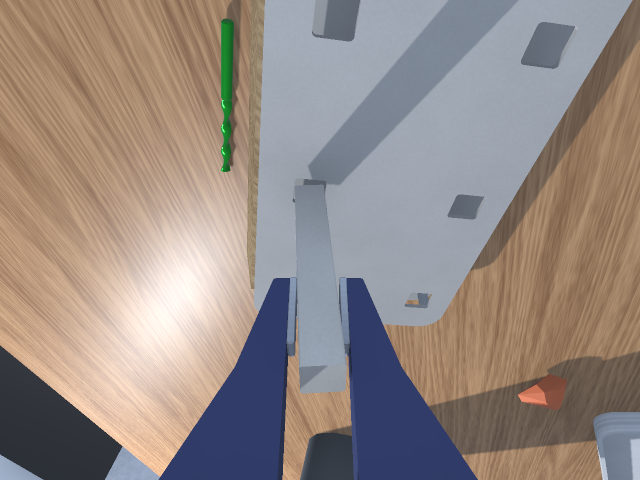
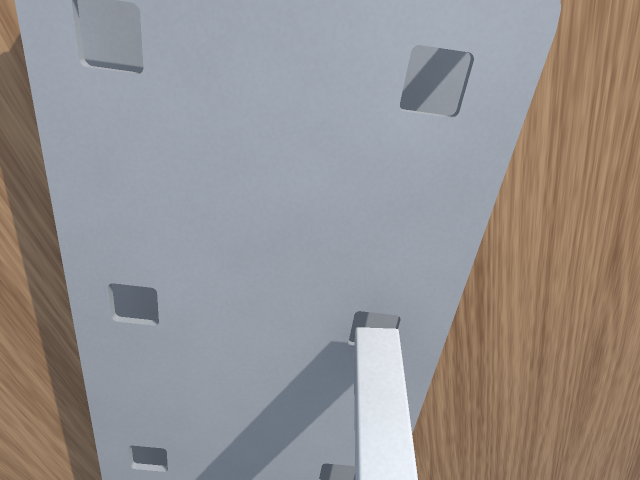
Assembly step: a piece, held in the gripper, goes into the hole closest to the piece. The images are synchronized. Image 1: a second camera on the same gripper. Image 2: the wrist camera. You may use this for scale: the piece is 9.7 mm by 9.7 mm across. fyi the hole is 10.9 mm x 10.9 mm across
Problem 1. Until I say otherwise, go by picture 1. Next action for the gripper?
Tilt the piece's back end 2.5° to the left and 7.4° further from the camera, pivoting on its tip. Turn it 7.5° clockwise, as seen from its back end. Then slide it straight in.
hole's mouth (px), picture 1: (309, 192)
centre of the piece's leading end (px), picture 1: (309, 197)
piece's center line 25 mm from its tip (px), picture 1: (312, 244)
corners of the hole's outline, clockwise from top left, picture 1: (295, 177), (327, 181), (323, 205), (292, 202)
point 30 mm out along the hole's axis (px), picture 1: (309, 257)
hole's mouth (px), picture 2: (373, 331)
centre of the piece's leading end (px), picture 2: (375, 342)
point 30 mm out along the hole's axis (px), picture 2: (391, 443)
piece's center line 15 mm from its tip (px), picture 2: (379, 399)
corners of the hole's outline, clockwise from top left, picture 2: (355, 310), (401, 315), (391, 351), (347, 346)
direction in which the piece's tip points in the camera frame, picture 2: [0.06, -0.59, 0.81]
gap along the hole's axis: 3 mm
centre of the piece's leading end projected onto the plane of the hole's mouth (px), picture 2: (374, 333)
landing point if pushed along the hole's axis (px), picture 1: (309, 191)

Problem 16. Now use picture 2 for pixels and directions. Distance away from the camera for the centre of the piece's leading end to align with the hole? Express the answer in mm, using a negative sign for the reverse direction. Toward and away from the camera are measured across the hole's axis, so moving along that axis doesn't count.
0
